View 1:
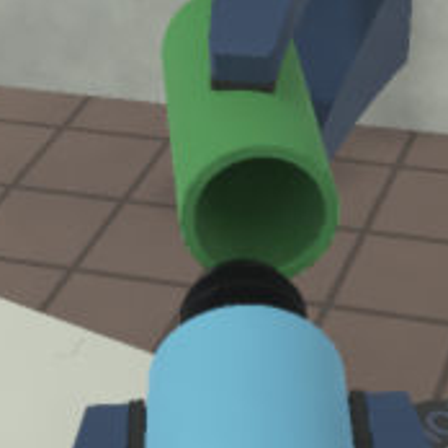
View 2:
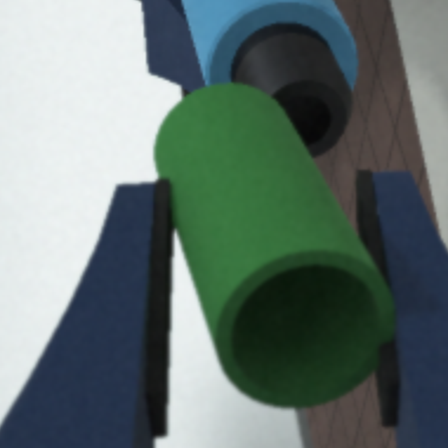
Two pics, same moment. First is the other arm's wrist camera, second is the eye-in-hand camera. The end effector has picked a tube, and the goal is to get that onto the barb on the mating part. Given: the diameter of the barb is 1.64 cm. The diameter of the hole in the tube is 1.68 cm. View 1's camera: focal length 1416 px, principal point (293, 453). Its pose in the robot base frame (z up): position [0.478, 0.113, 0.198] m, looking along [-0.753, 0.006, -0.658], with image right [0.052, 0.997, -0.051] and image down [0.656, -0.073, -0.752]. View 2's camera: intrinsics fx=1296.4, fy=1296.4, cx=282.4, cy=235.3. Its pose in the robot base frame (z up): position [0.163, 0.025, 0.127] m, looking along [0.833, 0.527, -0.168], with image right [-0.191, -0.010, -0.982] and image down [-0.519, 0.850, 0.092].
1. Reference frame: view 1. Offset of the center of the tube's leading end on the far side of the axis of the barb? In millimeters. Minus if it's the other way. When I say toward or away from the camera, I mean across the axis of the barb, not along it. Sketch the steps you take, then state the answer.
View 1: leading end at (260, 217), barb at (242, 299)
View 2: leading end at (223, 149), barb at (303, 121)
Let g be the gap along the axis, d the offset away from view 1's camera, and s the offset to the right in view 1
s ≈ 2.8 mm
In view 1 it looks 10.0 mm out along the axis: 0.59 g - 0.81 d + 0.01 s = 10.0
In view 2 it looks -0.6 mm out along the axis: 0.48 g + 0.29 d + 0.83 s = -0.6
Solving: g = 0.9 mm, d = -11.6 mm
Answer: -11.6

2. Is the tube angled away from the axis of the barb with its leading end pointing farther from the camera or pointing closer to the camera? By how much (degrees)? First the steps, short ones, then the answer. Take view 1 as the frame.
Leading end at (260, 217)
30 mm back along its center line: (239, 111)
If it were straight, that would be at (252, 100)
The difference has a component of 10.1 px farther from the camera
At about 6.42 px/mm, that's 10.1 / 6.42 = 1.6 mm
Its rear end leans asin(1.6 / 30) = 3° that way, so its leading end points closer to the camera
Answer: 3° closer

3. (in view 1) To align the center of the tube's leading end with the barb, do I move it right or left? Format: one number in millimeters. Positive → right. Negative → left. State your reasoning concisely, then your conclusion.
Leading end at (260, 217), barb at (242, 299)
Gap along the axis ≈ 1.0 mm
Pushed straight on, it lands at (260, 221)
Its miss has a component of 22.1 px right
Scale that way ≈ 7.82 px/mm
Offset = 22.1 / 7.82 = 2.8 mm
Answer: -2.8

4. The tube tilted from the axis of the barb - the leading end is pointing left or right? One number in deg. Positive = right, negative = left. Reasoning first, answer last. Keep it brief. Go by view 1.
Leading end at (260, 217)
30 mm back along its center line: (239, 111)
If it were straight, that would be at (252, 100)
The difference has a component of 13.9 px left
At about 7.06 px/mm, that's 13.9 / 7.06 = 2.0 mm
Its rear end leans asin(2.0 / 30) = 4° that way, so its leading end points right
Answer: 4
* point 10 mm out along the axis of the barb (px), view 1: (240, 255)
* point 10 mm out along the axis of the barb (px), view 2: (316, 153)
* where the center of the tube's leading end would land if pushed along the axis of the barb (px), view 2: (223, 146)

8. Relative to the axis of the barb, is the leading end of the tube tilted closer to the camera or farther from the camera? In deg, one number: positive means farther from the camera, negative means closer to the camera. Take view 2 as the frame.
3

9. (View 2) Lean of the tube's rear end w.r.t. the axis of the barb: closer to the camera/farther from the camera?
closer
